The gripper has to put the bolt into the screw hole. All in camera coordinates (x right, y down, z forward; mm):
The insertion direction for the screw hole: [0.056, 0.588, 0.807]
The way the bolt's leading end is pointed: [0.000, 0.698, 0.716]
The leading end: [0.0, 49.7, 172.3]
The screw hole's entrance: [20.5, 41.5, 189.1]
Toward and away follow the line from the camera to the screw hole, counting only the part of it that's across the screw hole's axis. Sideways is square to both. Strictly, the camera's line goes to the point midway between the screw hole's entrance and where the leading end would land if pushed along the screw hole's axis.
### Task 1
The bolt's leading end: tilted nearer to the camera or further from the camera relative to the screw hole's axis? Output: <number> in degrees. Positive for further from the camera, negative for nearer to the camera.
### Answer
-8

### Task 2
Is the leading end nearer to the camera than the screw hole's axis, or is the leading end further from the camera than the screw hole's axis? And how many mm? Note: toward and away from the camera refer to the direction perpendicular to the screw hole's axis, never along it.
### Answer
16.6 mm nearer

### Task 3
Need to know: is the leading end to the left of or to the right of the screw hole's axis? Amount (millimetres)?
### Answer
19.8 mm left

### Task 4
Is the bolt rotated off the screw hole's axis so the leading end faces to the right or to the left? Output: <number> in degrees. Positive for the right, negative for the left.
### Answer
-3
